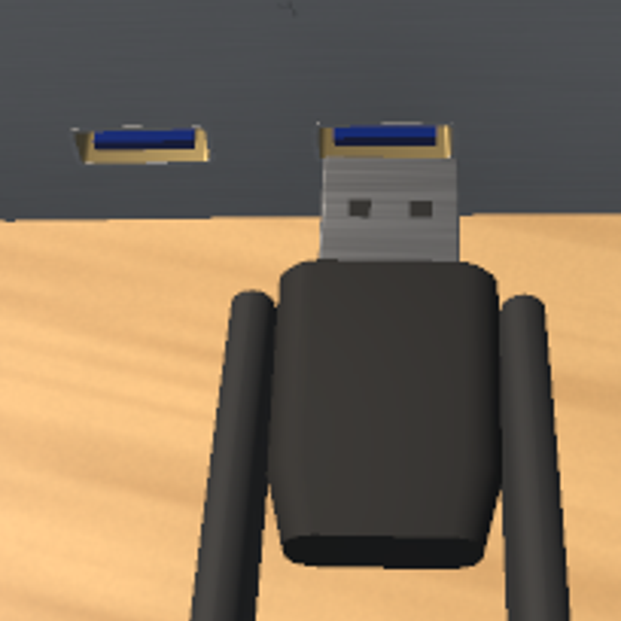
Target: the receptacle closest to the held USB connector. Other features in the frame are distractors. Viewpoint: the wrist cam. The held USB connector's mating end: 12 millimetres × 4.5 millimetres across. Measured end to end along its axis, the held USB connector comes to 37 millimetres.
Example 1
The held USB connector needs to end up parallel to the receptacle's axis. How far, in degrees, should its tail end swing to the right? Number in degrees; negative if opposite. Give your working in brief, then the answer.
Tip at (390, 170)
30 mm back along its center line: (384, 476)
If it were straight, that would be at (393, 475)
The difference has a component of 8.8 px to the left
At about 12.58 px/mm, that's 8.8 / 12.58 = 0.7 mm
Its tail end leans asin(0.7 / 30) = 1° that way, so its tip points to the right
Answer: +1
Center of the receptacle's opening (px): (385, 142)
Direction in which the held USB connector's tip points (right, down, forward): [0.03, -0.85, 0.53]
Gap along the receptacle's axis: 4.6 mm
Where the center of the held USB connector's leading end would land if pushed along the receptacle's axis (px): (390, 130)
